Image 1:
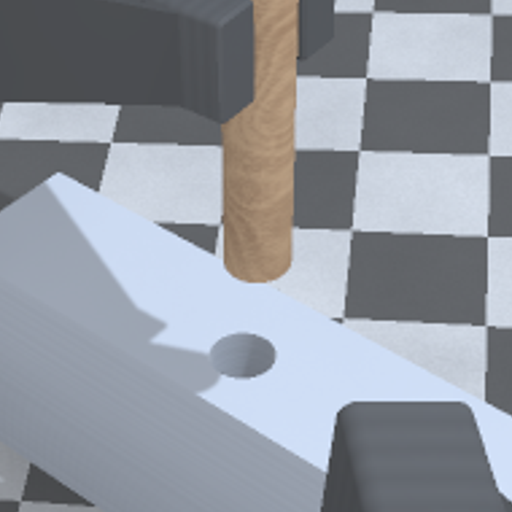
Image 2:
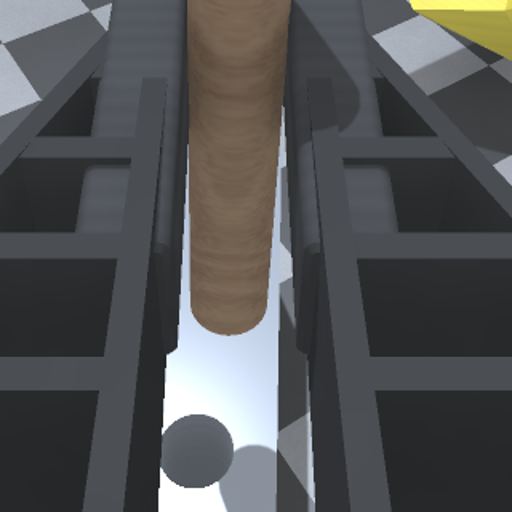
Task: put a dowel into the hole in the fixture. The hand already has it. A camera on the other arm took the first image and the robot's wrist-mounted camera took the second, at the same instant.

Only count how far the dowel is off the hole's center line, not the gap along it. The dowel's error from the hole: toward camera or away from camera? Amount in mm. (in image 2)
Away from camera, 6.0 mm.
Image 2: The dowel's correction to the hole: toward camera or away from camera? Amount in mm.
Toward camera, 6.0 mm.
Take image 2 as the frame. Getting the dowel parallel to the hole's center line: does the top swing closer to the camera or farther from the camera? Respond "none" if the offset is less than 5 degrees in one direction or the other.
none
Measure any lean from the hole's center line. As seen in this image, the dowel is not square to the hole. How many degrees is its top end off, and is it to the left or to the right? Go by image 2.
2.2 degrees, to the right
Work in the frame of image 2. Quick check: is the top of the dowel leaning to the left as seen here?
No.
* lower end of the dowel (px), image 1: [257, 260]
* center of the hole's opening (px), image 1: [242, 355]
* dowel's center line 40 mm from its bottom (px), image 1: [258, 14]
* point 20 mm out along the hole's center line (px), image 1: [242, 253]
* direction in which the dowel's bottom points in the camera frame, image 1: [0.11, 0.64, 0.76]
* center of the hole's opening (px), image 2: [195, 450]
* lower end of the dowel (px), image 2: [228, 301]
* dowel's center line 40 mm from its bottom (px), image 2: [237, 50]
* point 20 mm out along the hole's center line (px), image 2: [189, 371]
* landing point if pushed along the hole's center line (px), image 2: [231, 405]
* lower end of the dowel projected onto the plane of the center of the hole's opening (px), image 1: [256, 390]
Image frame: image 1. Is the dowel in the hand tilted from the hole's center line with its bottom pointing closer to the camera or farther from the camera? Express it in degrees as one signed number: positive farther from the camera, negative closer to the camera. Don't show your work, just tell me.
2.4
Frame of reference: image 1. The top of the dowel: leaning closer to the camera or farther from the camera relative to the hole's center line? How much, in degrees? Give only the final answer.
closer, 2.4 degrees
